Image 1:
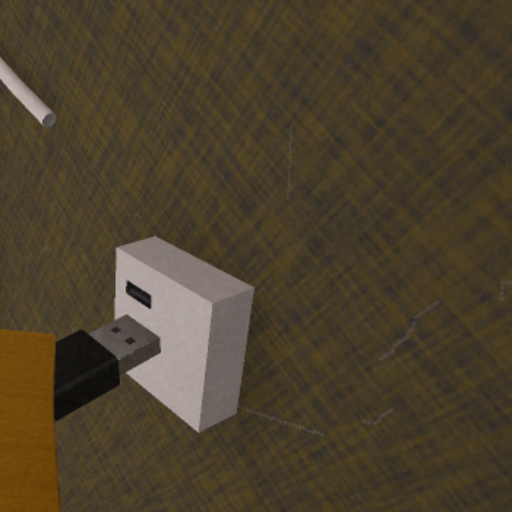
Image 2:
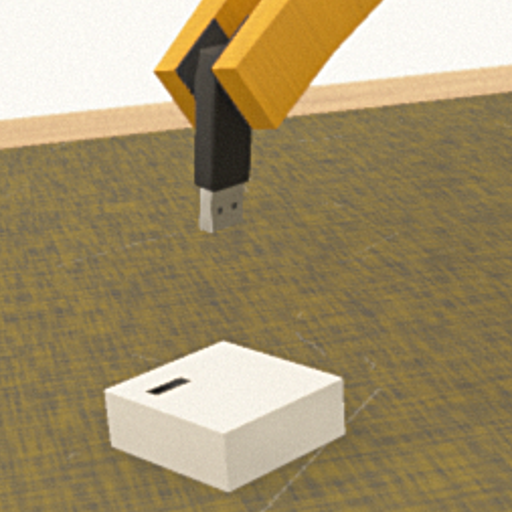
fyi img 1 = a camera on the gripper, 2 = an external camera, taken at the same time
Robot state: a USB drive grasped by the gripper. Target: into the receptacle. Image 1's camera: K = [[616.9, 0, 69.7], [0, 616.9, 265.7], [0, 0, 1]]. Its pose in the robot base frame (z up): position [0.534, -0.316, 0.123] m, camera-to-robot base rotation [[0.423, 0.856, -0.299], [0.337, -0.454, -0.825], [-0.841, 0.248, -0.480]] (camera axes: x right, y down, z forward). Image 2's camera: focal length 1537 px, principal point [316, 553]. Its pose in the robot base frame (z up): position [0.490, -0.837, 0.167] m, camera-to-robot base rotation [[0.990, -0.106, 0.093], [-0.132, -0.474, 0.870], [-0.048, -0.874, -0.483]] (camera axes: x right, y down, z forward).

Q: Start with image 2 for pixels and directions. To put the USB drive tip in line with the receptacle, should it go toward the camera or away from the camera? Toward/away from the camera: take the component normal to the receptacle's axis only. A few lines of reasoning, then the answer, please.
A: Image 2: leading end at [221, 225], receptacle at [168, 386]
Image 1: leading end at [143, 332], receptacle at [138, 294]
Let g be the gap along the axis, d the offset away from image 2's camera, and s the offset to the right in image 2
s ≈ 17.4 mm
In image 2 it looks 41.4 mm out along the axis: 0.93 g + 0.38 d - 0.01 s = 41.4
In image 1 it looks 1.7 mm out along the axis: 0.83 g - 0.54 d - 0.12 s = 1.7
Solving: g = 29.2 mm, d = 37.9 mm
Final answer: Toward

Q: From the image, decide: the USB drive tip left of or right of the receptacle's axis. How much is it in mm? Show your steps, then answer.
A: Leading end at [221, 225], receptacle at [168, 386]
Gap along the axis ≈ 29.4 mm
Pushed straight in, it lands at [229, 329]
Its miss has a component of 65.4 px right
Scale that way ≈ 3.76 px/mm
Offset = 65.4 / 3.76 = 17.4 mm
Final answer: Right, 17.4 mm

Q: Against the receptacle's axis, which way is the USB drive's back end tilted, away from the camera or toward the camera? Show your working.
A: If it were straight, the USB drive would be seen about 73° from end-on
It's seen about 67° from end-on
Its back end leans 73 - 67 = 6° toward the camera, so its leading end points away from the camera
Final answer: Toward

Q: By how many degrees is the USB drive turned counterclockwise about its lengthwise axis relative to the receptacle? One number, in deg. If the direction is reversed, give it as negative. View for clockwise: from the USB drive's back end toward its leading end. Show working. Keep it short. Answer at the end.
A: Across its leading end, its midline runs from [204, 231] to [236, 220]
Matched to the receptacle, that would run from [204, 231] to [236, 220]
So it's rolled about 0°
Final answer: 0

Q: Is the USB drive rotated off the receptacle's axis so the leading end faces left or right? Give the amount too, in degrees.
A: Left, 6°
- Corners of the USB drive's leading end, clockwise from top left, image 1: [126, 313], [160, 336], [161, 353], [128, 328]
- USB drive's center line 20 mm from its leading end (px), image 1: [70, 372]
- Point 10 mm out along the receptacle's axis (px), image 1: [112, 303]
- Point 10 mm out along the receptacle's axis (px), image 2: [164, 349]
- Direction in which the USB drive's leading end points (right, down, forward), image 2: [-0.06, 0.82, 0.57]
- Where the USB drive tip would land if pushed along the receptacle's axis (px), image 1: [236, 297]

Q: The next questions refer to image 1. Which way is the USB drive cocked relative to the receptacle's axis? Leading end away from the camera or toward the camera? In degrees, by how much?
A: Toward, 5°

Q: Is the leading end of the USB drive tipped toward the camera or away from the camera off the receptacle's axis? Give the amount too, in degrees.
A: Toward, 5°
